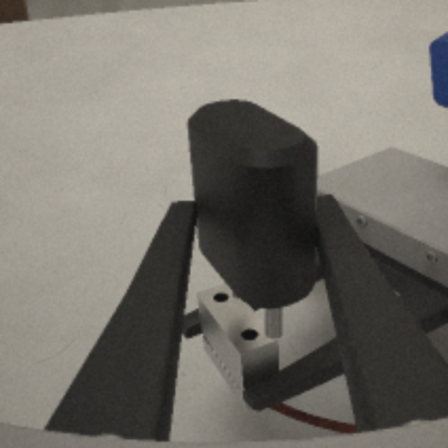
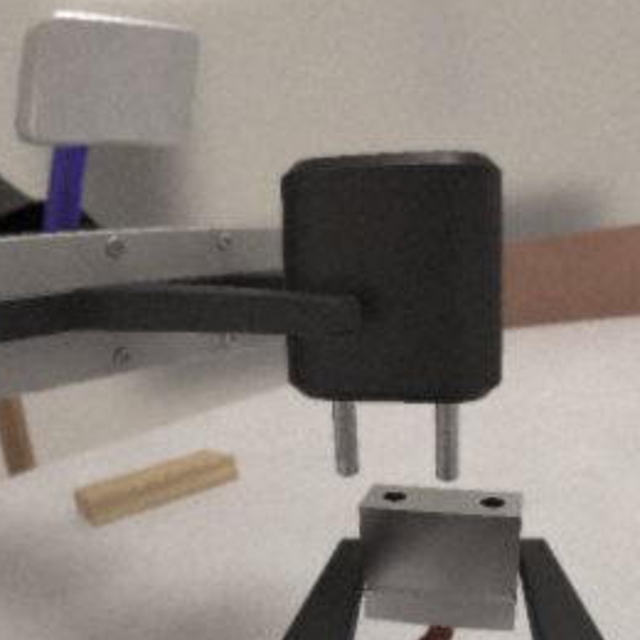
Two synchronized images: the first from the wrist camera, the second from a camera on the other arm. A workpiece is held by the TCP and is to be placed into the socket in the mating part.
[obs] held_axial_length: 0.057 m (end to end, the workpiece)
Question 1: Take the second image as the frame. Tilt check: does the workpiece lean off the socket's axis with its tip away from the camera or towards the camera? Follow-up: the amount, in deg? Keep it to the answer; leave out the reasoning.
0°

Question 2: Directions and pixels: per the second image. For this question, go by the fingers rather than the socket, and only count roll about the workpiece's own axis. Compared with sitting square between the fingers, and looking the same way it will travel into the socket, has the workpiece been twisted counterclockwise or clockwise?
counterclockwise

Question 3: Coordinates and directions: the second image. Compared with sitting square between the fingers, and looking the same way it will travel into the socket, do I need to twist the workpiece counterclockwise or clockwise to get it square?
clockwise

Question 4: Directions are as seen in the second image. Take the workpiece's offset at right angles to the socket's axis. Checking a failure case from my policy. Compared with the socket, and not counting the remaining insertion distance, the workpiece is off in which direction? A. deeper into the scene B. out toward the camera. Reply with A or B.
B

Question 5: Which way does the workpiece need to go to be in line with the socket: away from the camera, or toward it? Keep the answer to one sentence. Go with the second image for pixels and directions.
It needs to go away from the camera.

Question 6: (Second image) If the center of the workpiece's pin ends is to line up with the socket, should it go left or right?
Right
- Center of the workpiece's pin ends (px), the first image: (256, 314)
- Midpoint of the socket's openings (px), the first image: (234, 315)
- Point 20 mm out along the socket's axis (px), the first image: (229, 261)
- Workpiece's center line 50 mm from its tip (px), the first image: (248, 151)
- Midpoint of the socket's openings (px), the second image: (443, 499)
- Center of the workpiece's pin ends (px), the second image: (396, 476)
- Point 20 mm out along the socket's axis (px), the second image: (443, 398)
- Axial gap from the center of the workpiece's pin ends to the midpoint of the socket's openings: 5 mm
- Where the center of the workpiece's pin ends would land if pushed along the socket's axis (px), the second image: (397, 503)
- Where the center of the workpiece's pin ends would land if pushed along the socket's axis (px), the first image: (257, 328)
